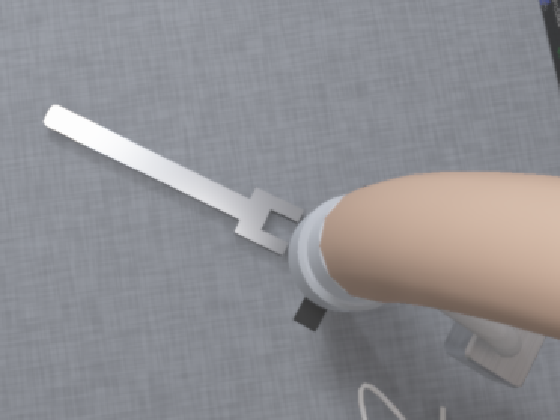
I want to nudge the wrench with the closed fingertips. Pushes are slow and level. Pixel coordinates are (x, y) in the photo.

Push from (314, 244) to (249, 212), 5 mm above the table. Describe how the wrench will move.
It slides along with almost no turn.

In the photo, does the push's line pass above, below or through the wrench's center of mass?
Through it

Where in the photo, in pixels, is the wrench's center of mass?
(180, 179)
